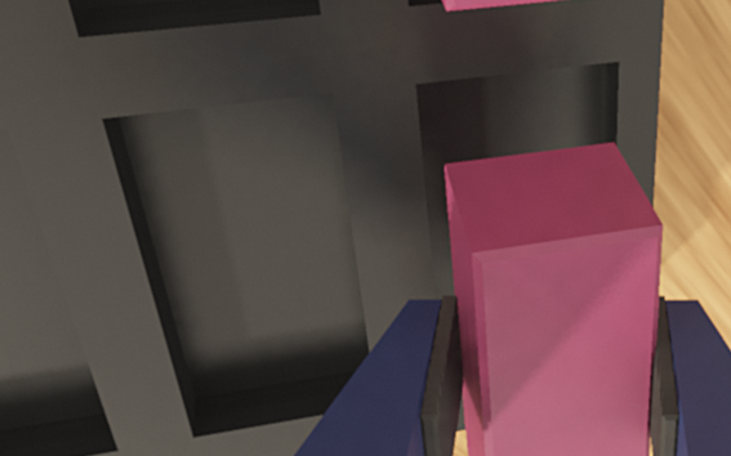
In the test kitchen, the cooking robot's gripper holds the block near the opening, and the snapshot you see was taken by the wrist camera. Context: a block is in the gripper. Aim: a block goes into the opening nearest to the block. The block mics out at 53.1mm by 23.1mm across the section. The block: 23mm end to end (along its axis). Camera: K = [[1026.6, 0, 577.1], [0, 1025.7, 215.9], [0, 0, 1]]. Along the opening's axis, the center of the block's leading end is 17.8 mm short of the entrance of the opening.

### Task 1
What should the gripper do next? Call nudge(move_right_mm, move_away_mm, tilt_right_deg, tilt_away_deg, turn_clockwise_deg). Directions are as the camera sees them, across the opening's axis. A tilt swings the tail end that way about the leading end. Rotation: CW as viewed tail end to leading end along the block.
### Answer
nudge(2.2, 1.5, 0, 0, 0)
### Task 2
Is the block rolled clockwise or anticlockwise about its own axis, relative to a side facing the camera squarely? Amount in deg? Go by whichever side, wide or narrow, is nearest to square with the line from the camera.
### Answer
Clockwise, 15°
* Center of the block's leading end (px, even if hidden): (533, 305)
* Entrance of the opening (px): (524, 241)
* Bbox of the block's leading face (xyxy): [451, 146, 605, 441]
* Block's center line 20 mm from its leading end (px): (566, 396)
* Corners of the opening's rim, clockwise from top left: (415, 83), (619, 61), (610, 364), (444, 393)
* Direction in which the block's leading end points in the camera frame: [-0.26, -0.53, 0.81]
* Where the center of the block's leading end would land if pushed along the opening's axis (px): (509, 238)
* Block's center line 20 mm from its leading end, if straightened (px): (566, 396)
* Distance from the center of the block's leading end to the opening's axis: 3 mm
